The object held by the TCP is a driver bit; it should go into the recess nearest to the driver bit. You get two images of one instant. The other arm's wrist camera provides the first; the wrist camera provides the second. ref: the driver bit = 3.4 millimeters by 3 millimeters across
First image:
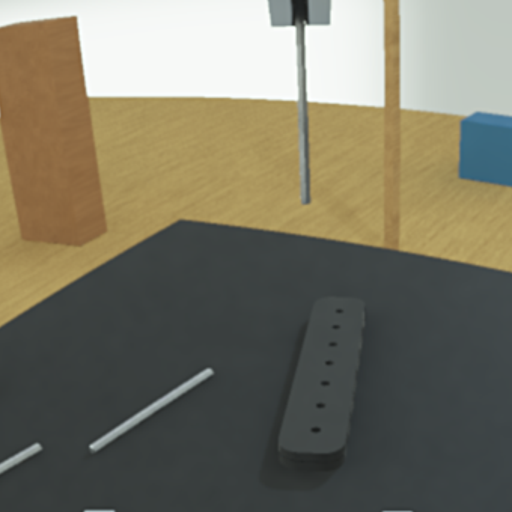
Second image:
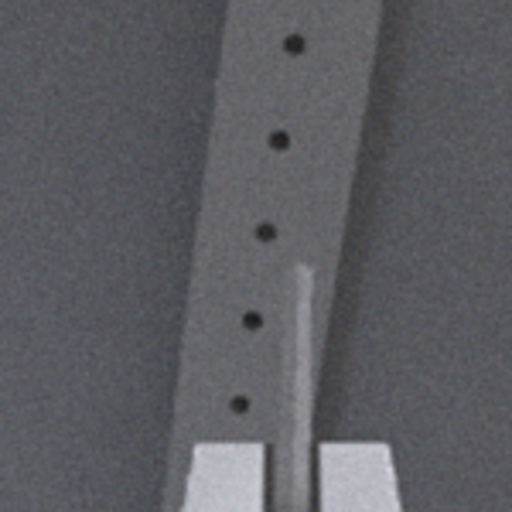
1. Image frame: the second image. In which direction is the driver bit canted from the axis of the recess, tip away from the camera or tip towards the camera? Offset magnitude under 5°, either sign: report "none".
none
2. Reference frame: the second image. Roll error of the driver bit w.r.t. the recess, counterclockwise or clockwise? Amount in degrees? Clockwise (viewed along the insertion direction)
Hard to tell from this view: somewhere between 3° clockwise and 36° counterclockwise. A closer look or another angle would help.
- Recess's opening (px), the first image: (315, 429)
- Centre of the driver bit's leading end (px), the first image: (305, 203)
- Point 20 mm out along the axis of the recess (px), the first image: (314, 382)
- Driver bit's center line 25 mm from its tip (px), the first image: (303, 126)
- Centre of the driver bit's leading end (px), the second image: (298, 274)
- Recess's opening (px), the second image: (294, 45)
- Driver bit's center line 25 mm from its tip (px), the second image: (296, 376)
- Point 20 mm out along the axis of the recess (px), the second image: (294, 87)
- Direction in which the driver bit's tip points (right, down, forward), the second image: [-0.01, -0.53, 0.85]
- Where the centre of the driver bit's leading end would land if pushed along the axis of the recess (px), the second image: (300, 42)
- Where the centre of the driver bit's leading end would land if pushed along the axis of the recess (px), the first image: (313, 430)
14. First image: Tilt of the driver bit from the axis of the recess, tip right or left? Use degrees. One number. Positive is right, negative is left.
-1
